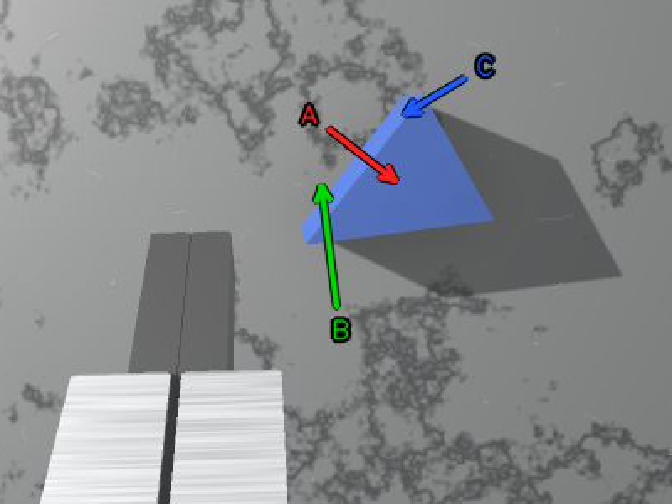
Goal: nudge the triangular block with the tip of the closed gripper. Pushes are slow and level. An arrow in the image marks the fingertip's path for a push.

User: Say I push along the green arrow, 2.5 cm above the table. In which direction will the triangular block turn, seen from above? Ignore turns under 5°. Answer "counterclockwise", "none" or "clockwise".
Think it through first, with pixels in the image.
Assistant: The push goes from (336, 306) to (321, 186).
In the image, it goes mostly up.
The center of mass is at (398, 181).
The push's line passes left of the center of mass.
Pushing up, left of the center of mass, turns it clockwise.
Answer: clockwise
